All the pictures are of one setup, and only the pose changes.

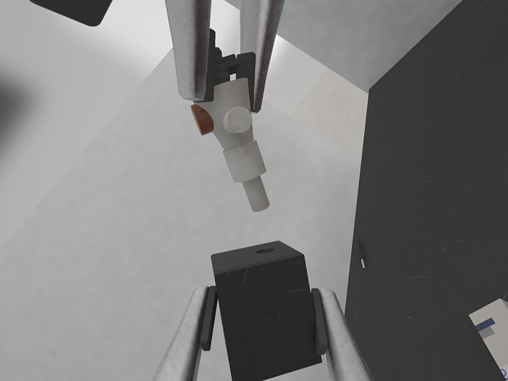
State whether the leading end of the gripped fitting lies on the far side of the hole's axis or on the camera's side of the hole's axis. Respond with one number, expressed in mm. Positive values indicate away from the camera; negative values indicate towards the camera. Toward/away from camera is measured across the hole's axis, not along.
-0.7

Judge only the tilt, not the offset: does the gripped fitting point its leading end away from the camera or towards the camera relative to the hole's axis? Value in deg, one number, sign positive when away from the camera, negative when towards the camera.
15

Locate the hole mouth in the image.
(265, 250)

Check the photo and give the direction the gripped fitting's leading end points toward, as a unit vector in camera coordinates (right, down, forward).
[0.32, 0.91, 0.25]

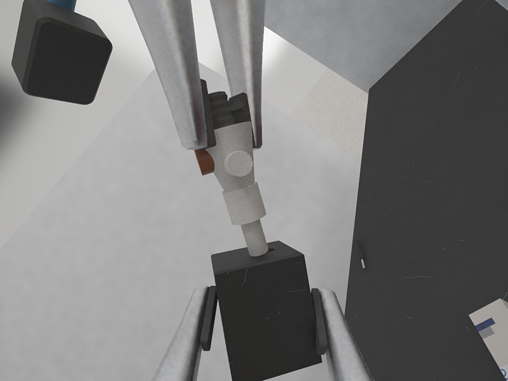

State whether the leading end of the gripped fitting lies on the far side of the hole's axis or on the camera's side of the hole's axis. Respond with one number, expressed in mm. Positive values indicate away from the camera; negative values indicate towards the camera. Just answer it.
-4.9

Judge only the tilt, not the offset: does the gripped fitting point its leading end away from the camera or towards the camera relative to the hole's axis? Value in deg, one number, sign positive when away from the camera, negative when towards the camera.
8

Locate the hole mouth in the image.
(265, 250)

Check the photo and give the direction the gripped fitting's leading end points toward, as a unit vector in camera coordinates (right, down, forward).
[0.28, 0.95, 0.14]

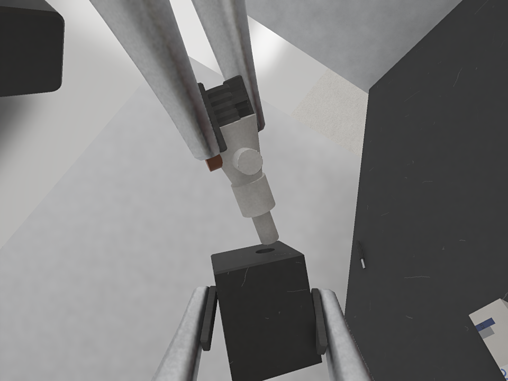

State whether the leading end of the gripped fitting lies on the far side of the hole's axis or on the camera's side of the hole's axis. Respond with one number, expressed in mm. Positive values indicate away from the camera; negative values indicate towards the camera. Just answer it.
-1.3

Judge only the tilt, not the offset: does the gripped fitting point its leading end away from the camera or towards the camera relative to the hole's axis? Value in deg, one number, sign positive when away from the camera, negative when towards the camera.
16

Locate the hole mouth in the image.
(265, 250)

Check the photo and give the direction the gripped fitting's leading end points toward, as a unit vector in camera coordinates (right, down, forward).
[0.33, 0.90, 0.27]
